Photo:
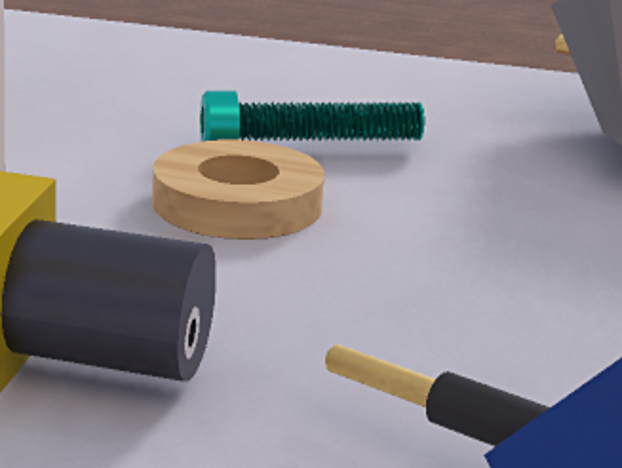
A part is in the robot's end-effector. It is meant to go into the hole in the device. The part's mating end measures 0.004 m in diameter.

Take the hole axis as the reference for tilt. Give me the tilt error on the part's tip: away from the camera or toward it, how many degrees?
Away from the camera, 24.2°
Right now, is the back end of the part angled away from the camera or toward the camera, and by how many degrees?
Toward the camera, 24.2 degrees
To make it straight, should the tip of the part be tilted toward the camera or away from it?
The tip should be tilted 24.2° toward the camera.
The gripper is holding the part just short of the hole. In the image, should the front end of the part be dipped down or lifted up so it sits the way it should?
down
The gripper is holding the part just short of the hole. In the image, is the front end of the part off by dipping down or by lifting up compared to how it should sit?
up
